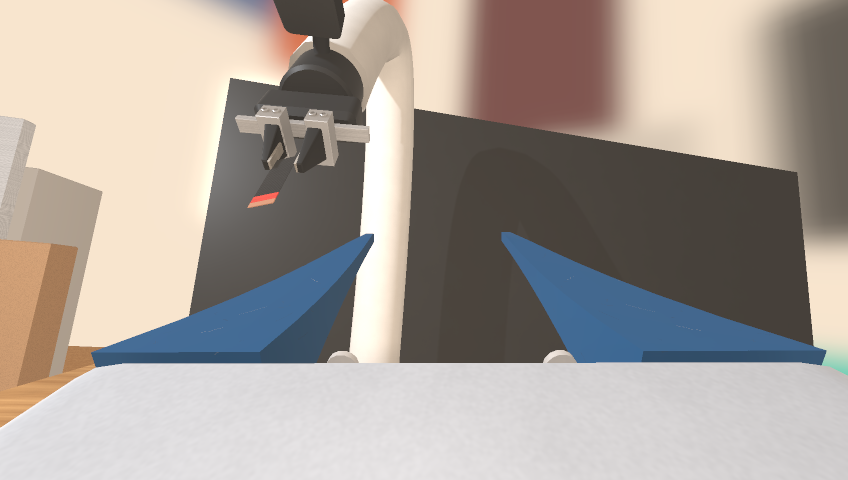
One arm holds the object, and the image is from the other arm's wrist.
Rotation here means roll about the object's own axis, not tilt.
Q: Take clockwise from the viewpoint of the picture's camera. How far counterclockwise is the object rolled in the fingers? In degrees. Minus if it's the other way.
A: 19

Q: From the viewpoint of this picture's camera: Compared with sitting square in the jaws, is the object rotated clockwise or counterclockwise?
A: counterclockwise
